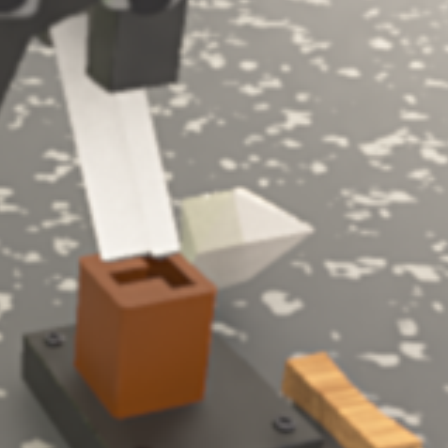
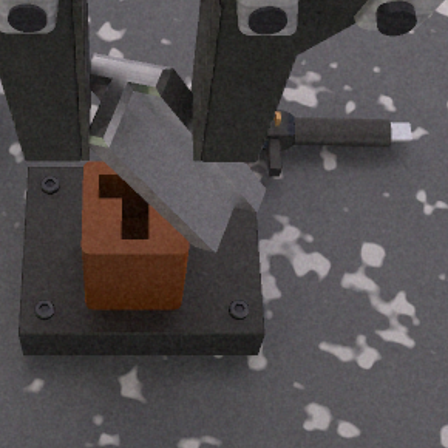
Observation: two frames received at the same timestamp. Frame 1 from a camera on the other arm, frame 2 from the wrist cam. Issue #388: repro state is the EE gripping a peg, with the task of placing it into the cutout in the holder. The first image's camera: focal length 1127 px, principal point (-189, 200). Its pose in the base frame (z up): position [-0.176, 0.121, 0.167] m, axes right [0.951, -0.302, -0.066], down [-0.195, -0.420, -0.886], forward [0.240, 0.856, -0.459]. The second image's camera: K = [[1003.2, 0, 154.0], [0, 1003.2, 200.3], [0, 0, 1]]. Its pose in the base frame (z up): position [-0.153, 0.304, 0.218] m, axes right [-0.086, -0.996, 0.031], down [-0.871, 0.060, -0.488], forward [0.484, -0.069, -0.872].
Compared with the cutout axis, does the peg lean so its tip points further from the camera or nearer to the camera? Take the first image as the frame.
Nearer
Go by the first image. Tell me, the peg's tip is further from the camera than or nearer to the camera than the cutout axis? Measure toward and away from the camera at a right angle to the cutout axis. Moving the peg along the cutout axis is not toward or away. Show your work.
The first image: tip at (141, 255), cutout at (146, 273)
The second image: tip at (220, 217), cutout at (135, 206)
Let g be the gap along the axis, d the offset away from the first image's camera, and s the offset to the right in the first image
s ≈ -1.2 mm
In the first image it looks 3.3 mm out along the axis: 0.86 g + 0.51 d = 3.3
In the second image it looks 15.7 mm across the axis (right is positive): -0.88 d + 0.48 s = 15.7
Solving: g = 14.8 mm, d = -18.5 mm
Final answer: Nearer
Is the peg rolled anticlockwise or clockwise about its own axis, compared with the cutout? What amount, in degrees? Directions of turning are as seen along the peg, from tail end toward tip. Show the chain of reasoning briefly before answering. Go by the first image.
Across its tip, its midline runs from (108, 261) to (173, 249)
Matched to the cutout, that would run from (111, 263) to (170, 247)
So it's rolled about 25° clockwise
Final answer: Clockwise, 25 degrees
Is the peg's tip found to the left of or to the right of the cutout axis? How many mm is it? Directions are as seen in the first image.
Left, 1.2 mm
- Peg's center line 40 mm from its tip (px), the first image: (94, 48)
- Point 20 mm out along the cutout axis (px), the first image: (153, 187)
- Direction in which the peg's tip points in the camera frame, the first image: [0.24, 0.97, 0.07]
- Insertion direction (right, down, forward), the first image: [0.07, 0.89, 0.46]
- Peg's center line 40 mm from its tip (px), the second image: (132, 121)
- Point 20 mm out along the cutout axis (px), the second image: (136, 153)
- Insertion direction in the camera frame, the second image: [-0.03, 0.49, 0.87]
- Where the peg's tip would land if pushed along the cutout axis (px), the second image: (213, 252)
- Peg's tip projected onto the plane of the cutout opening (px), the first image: (135, 321)
